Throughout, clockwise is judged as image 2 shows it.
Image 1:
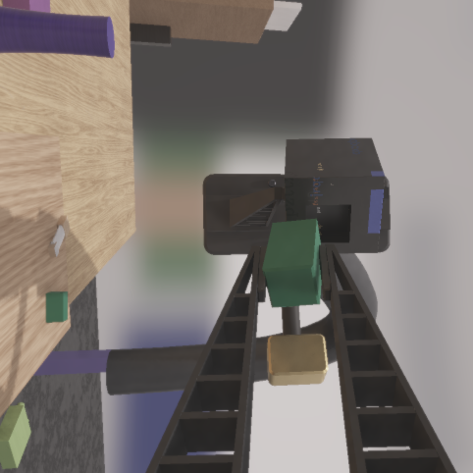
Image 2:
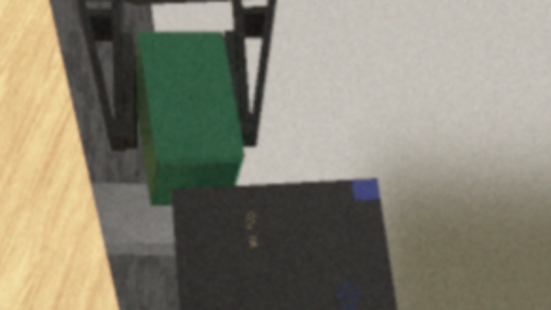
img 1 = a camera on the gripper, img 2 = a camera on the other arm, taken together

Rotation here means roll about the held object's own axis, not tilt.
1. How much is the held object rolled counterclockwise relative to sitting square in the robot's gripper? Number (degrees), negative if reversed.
-8

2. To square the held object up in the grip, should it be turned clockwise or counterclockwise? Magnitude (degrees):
counterclockwise, 8°
